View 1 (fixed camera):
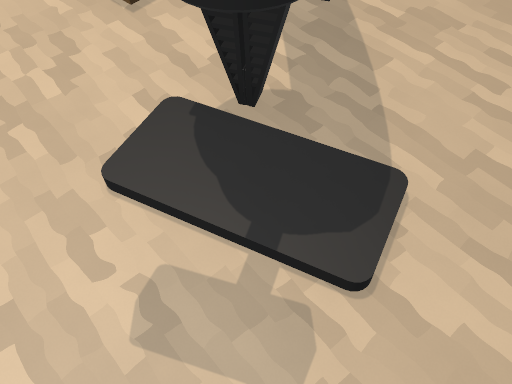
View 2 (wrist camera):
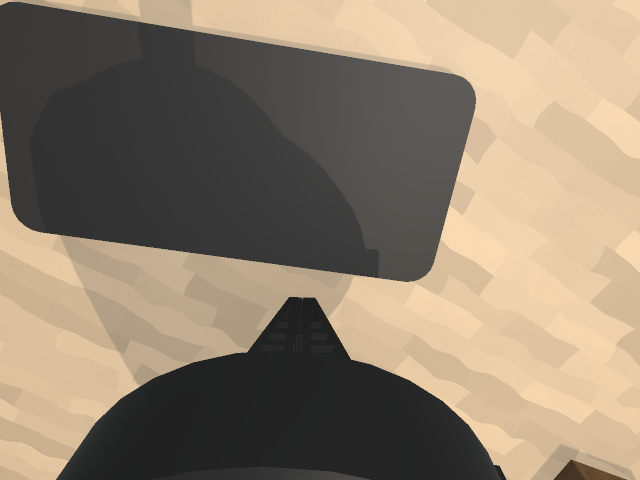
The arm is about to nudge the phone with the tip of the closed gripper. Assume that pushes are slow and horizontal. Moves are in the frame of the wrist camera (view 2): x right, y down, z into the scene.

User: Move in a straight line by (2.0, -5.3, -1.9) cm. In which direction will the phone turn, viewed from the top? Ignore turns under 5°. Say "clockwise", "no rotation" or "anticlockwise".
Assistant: anticlockwise

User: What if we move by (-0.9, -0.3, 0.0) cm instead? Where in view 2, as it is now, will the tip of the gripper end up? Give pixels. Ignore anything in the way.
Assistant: (277, 305)
